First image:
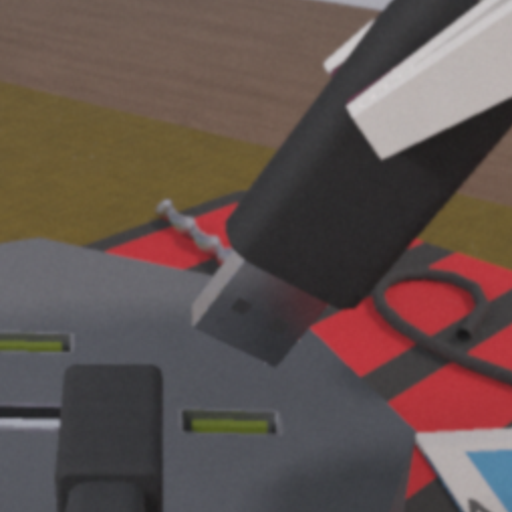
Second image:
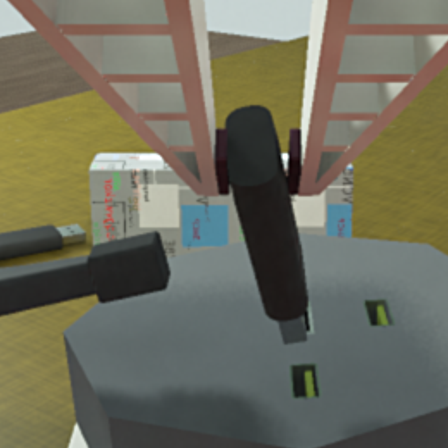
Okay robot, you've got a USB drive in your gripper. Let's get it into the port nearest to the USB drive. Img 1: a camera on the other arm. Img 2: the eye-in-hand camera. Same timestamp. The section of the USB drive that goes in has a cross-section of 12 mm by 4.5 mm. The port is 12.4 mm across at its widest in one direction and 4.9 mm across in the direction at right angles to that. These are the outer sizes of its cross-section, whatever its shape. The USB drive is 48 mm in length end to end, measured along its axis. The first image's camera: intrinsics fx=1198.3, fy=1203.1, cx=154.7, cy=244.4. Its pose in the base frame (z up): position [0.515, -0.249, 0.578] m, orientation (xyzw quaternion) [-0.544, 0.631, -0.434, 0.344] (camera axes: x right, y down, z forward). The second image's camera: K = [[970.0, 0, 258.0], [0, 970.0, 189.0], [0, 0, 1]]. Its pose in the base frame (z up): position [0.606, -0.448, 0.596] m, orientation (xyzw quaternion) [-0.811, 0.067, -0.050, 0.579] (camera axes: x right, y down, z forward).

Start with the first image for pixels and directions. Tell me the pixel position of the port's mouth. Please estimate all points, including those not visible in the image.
(230, 422)

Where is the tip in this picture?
(233, 337)

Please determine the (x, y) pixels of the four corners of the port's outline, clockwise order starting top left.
(181, 410), (277, 412), (281, 434), (182, 432)

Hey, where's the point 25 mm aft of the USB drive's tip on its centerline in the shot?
(356, 183)

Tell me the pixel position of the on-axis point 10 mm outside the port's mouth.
(236, 355)

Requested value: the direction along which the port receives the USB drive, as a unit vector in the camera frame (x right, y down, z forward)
[-0.04, 0.89, 0.45]

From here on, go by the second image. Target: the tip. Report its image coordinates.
(292, 317)

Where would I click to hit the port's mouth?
(304, 380)

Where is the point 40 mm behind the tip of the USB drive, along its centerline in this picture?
(258, 178)

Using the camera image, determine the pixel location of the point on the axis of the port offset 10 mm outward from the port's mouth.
(302, 334)

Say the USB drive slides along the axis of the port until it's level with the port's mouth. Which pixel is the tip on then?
(296, 379)

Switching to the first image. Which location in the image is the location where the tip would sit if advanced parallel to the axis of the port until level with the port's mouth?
(225, 429)

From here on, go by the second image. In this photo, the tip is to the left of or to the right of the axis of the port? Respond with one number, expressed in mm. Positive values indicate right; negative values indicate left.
-2

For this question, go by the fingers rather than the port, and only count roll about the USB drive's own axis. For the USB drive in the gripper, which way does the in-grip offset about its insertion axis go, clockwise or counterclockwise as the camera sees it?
counterclockwise

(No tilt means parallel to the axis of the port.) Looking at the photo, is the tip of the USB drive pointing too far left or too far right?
It's pointing too far right.

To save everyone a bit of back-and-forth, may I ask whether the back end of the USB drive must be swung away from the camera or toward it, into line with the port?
Away

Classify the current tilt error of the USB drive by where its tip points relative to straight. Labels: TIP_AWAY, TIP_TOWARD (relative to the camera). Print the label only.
TIP_AWAY

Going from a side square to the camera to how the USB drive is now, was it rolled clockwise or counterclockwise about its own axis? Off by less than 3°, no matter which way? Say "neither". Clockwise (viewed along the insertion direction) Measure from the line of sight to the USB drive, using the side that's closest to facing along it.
clockwise
